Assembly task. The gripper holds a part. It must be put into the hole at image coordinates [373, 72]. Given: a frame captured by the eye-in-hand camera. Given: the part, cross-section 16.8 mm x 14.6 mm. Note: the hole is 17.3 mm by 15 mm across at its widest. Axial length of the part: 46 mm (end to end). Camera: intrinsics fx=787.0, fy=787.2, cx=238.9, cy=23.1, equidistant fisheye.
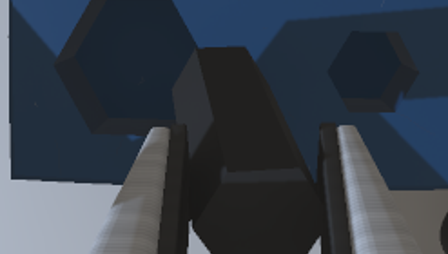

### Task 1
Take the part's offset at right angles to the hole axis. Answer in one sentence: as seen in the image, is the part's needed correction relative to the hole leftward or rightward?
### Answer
Its needed correction is rightward.
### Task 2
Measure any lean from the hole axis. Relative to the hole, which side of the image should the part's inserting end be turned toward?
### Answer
Right
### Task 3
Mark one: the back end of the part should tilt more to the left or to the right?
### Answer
left
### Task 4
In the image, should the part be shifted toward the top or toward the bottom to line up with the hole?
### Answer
Toward the top
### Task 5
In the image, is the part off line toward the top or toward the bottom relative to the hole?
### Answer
Toward the bottom
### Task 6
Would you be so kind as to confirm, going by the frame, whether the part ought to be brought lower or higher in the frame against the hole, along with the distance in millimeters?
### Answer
Higher, 2 mm
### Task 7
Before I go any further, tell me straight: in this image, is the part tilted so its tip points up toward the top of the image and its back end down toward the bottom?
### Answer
Yes
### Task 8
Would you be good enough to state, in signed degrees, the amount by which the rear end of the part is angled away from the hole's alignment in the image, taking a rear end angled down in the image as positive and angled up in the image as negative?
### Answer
+13°
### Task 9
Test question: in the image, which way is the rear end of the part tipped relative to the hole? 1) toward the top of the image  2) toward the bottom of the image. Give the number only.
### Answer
2
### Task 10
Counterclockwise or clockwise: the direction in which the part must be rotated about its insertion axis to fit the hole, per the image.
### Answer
clockwise
